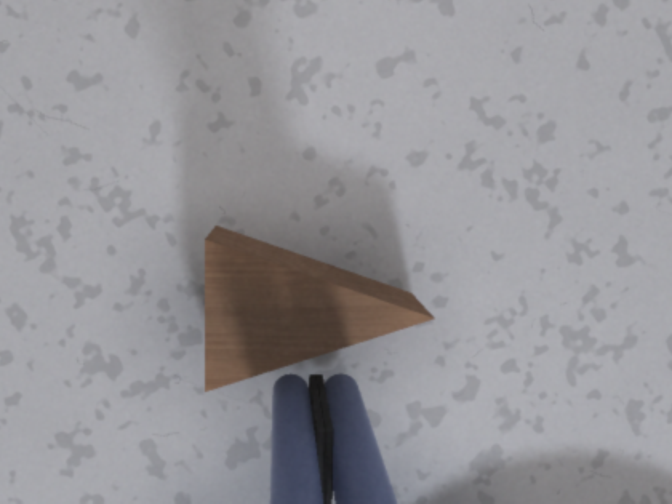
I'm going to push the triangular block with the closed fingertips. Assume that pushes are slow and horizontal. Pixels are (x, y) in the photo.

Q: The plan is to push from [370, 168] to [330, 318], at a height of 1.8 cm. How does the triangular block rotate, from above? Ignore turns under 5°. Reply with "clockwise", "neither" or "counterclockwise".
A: clockwise
